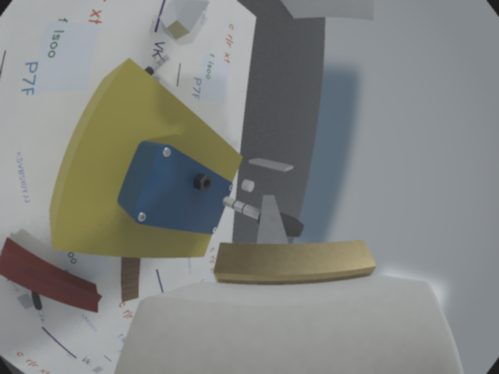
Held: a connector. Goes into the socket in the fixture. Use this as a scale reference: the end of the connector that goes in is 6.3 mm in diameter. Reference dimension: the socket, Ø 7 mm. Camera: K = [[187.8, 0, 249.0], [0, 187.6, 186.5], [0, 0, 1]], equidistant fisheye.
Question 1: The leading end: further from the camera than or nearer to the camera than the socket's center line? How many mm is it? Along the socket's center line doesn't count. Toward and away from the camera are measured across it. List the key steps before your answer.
Leading end at (224, 200), socket at (206, 184)
Gap along the axis ≈ 24.0 mm
Pushed straight in, it lands at (200, 190)
Its miss has a component of 3.4 px nearer to the camera
Scale that way ≈ 0.87 px/mm
Offset = 3.4 / 0.87 = 3.9 mm
Answer: Nearer, 3.9 mm
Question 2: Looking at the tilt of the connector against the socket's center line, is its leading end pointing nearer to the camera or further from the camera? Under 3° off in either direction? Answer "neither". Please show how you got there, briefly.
If it were straight, the connector would be seen about 56° from end-on
It's seen about 55° from end-on
Its tail end leans 56 - 55 = 1° nearer to the camera, so its leading end points further from the camera
Answer: neither
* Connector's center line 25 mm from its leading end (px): (255, 213)
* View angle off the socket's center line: 49°
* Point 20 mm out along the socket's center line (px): (226, 191)
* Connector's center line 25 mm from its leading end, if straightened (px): (256, 212)
